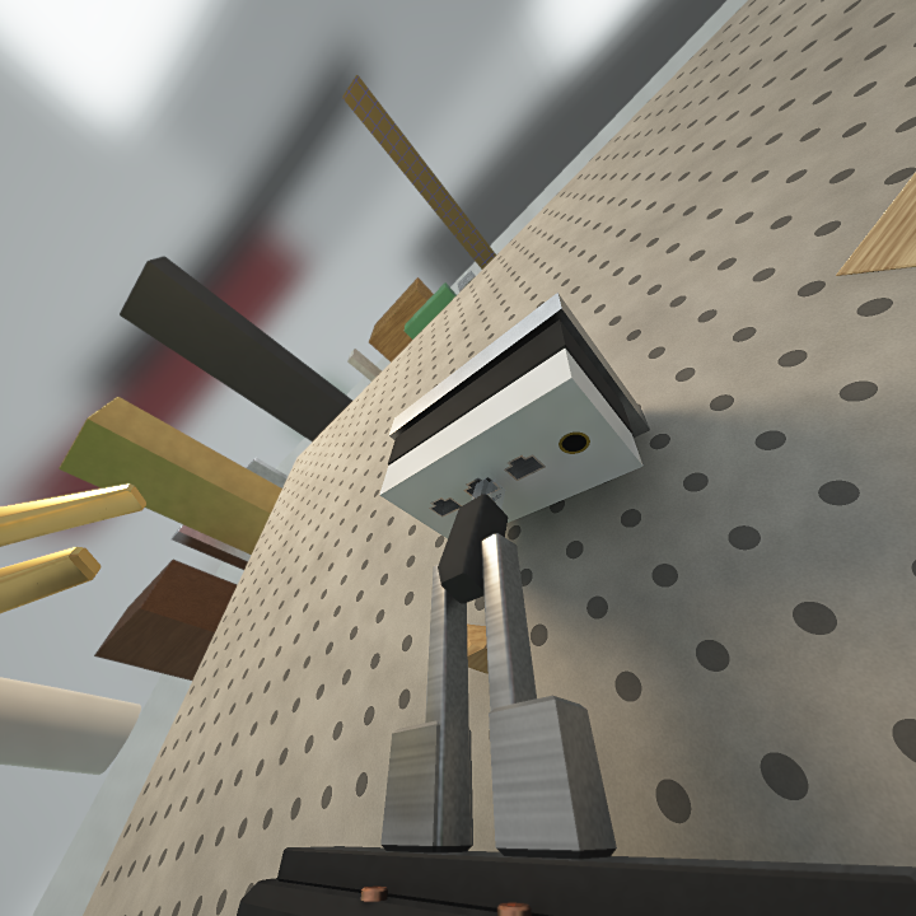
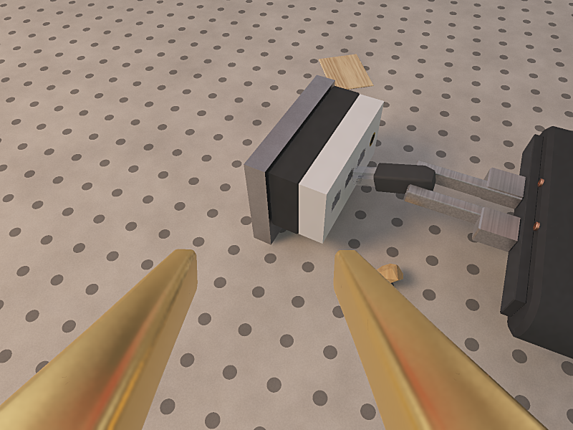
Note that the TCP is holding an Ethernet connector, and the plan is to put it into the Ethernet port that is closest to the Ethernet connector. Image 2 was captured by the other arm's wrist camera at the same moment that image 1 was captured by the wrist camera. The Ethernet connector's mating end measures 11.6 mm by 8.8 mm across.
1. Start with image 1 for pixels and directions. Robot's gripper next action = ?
Swing the Ethernet connector's back end 8° right and 15° to the far side, pivoting on its leading end. Move the Ethernet connector 2.9 mm left and 3.0 mm to the far side. Then push it straight in.

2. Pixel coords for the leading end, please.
(489, 490)

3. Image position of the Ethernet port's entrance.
(482, 489)

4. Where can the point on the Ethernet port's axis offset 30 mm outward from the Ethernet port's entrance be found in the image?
(478, 553)

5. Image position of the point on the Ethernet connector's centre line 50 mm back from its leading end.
(463, 587)

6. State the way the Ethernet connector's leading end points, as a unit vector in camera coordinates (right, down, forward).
[0.22, -0.49, 0.84]

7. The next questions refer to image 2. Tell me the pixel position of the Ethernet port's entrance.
(349, 178)

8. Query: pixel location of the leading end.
(355, 175)

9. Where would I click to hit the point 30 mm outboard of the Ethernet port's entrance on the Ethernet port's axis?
(392, 193)

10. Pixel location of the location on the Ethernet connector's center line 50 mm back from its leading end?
(432, 181)

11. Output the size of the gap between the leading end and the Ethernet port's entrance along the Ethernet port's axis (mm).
2.8 mm

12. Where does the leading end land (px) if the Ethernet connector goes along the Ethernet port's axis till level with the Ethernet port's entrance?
(351, 174)

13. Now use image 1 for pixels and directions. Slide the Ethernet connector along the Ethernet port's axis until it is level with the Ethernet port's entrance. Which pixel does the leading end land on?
(489, 485)

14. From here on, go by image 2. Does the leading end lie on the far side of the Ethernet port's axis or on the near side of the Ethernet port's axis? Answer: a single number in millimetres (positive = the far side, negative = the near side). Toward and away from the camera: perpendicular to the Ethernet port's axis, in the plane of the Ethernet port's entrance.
2.6

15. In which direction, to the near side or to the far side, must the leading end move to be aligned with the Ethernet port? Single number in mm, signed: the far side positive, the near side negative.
-2.6

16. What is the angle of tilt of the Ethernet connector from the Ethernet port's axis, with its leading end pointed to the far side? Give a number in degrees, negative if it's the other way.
9

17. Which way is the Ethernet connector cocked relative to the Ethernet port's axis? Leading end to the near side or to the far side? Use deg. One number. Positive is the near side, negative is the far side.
-9

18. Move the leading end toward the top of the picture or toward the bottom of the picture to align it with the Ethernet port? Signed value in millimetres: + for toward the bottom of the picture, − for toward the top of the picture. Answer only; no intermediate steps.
3.3

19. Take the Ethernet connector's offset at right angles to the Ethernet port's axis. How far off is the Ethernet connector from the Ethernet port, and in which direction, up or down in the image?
3.3 mm up
